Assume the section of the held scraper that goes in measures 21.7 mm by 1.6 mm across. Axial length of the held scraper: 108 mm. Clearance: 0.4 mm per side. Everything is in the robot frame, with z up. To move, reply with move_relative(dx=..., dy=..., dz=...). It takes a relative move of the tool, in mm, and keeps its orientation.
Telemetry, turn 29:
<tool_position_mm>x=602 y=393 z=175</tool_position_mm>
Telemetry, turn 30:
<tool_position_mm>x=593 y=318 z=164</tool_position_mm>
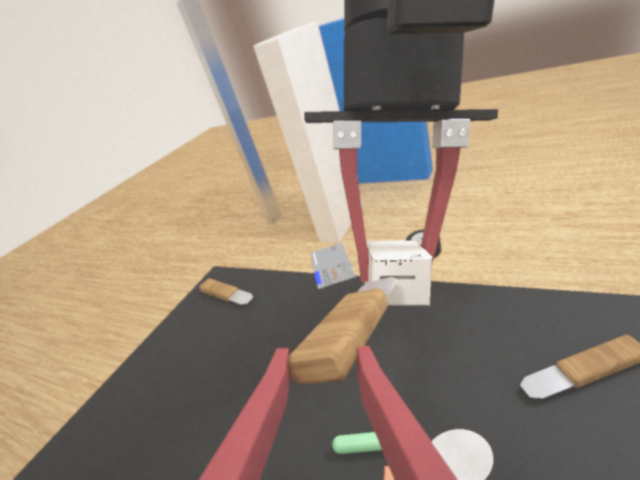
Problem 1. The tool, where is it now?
x=593 y=318 z=164

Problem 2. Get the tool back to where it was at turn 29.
move_relative(dx=9, dy=75, dz=11)
